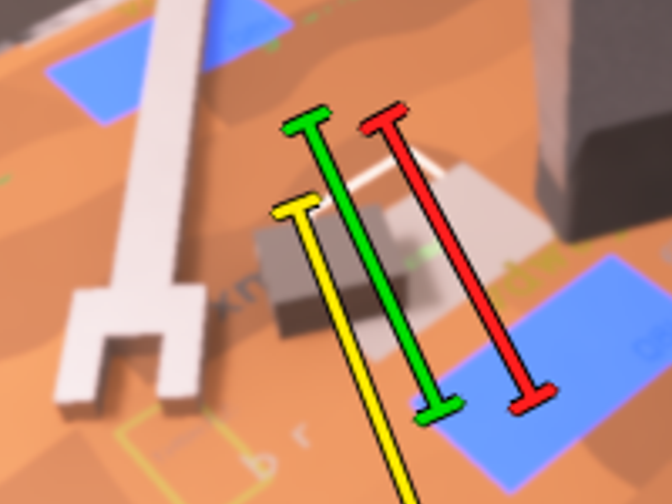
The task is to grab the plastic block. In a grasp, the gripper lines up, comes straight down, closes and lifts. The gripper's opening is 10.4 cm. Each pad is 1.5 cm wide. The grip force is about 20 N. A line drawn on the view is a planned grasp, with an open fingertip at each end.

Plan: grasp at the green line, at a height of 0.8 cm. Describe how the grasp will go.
It's held firmly, and lifts cleanly.
